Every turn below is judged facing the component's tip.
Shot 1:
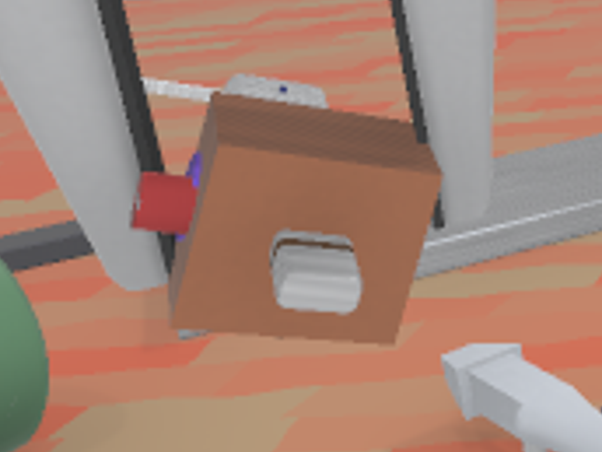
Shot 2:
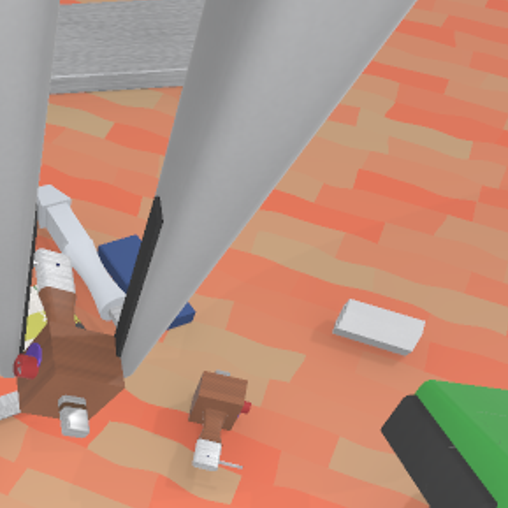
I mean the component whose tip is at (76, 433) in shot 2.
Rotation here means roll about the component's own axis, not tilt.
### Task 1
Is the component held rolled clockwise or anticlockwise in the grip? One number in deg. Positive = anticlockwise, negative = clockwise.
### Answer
-23.6
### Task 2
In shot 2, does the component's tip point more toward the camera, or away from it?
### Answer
Toward
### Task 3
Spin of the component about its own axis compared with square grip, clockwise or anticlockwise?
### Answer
Clockwise
